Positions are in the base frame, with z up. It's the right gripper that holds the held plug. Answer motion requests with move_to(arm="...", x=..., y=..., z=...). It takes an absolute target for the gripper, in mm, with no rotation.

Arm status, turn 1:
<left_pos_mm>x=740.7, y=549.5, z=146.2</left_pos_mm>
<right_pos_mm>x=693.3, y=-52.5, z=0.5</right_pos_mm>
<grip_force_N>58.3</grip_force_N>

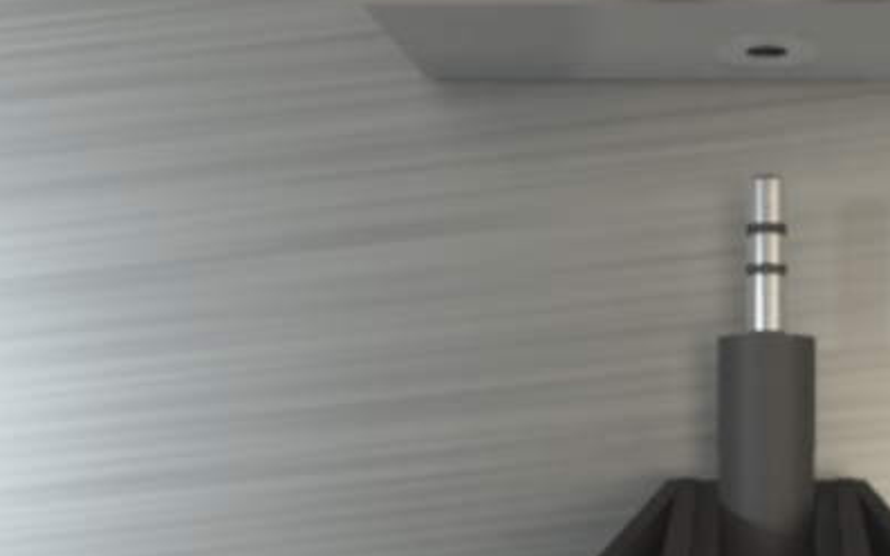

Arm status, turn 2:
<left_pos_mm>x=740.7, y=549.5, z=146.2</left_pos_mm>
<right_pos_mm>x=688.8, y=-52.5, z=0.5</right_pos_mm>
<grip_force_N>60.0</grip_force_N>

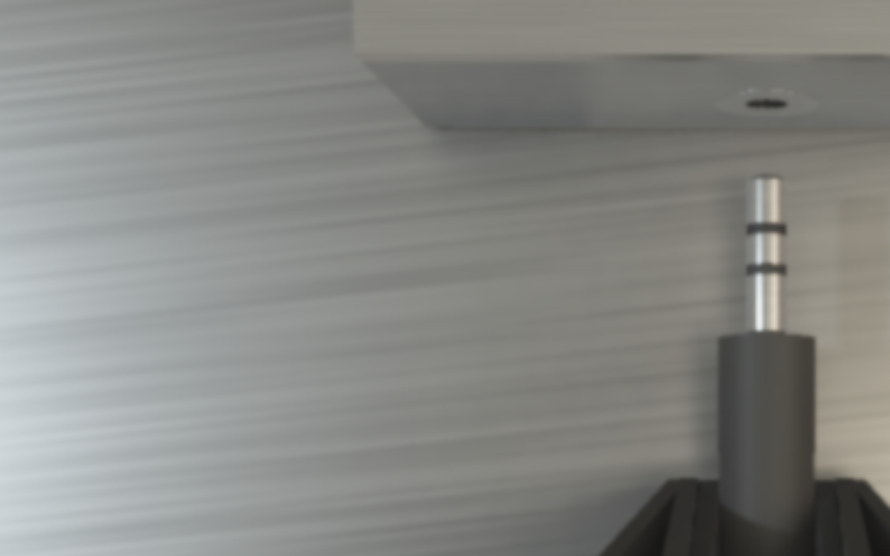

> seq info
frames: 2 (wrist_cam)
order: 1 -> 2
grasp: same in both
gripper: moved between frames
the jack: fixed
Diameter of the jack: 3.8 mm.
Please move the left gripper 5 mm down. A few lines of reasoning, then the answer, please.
Now at x=740.7, y=549.5, z=146.2
Move by x=0.0, y=0.0, z=-5.0
x: 740.7 + 0.0 = 740.7
y: 549.5 + 0.0 = 549.5
z: 146.2 - 5.0 = 141.2
So: move_to(arm="left", x=740.7, y=549.5, z=141.2)

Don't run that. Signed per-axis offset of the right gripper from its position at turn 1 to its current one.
x=-4.5, y=0.0, z=0.0
